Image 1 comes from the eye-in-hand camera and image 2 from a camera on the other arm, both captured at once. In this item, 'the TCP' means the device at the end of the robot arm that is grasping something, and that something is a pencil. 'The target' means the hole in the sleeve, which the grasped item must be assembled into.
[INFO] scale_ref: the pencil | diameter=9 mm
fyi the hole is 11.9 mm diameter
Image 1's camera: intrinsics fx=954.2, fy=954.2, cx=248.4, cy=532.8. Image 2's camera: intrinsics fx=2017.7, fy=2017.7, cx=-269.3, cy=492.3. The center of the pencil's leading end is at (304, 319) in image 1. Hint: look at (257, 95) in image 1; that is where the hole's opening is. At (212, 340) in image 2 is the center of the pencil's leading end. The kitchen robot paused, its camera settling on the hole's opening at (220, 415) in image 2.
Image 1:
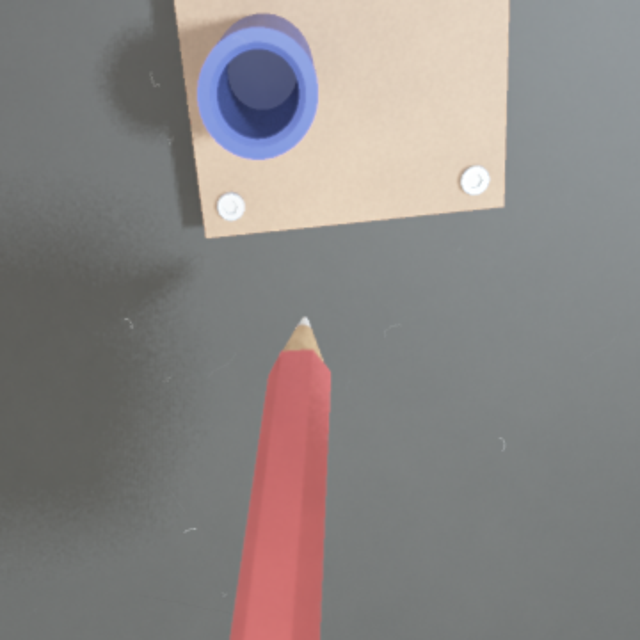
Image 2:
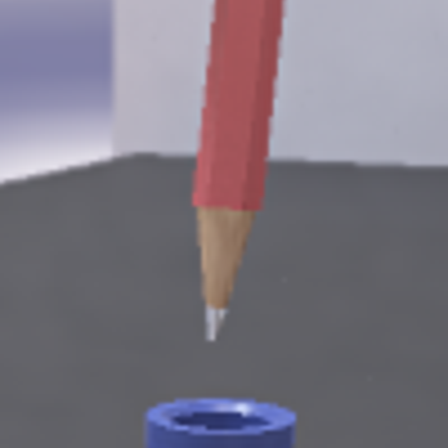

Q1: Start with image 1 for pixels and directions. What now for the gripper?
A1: Swing the pencil's rear end 3° right and 7° up in the image, pivoting on its leading end. Shift the pencil 7.6 mm left and 32.1 mm up in the image. Then guide it straight in.
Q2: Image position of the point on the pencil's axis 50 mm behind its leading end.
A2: (286, 510)
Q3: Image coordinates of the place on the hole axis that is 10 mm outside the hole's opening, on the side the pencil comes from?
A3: (255, 105)
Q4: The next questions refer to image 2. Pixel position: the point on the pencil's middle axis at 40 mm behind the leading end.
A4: (245, 36)
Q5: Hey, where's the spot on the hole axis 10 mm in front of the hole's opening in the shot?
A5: (222, 333)
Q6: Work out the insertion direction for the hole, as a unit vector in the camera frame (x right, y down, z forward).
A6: [0.03, 0.96, 0.27]
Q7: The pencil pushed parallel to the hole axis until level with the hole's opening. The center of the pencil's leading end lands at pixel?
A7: (211, 358)
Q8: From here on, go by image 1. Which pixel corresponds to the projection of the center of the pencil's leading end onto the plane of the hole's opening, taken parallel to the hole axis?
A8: (304, 314)
